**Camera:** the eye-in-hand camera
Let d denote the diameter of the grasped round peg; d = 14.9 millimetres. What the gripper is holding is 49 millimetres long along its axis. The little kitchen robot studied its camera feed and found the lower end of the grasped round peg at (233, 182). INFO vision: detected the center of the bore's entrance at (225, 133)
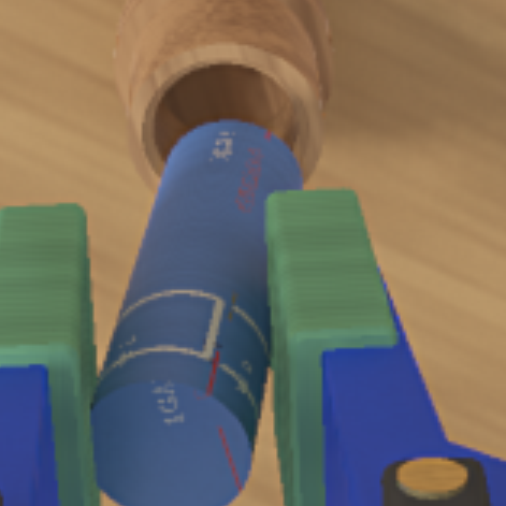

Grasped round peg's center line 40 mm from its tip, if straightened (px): (239, 396)
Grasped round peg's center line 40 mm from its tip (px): (180, 395)
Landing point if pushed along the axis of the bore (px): (232, 146)
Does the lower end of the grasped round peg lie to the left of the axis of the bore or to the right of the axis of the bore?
Right
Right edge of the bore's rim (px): (298, 131)
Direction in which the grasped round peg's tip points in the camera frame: [0.18, -0.49, 0.86]
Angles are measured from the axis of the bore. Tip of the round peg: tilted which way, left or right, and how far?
8° to the right
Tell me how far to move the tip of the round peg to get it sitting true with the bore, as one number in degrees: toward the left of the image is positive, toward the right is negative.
8°
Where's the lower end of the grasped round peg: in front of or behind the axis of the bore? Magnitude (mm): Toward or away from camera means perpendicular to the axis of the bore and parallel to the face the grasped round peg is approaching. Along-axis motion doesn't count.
Behind, 1.6 mm
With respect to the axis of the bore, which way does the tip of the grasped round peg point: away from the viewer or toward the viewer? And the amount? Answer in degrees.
0 deg
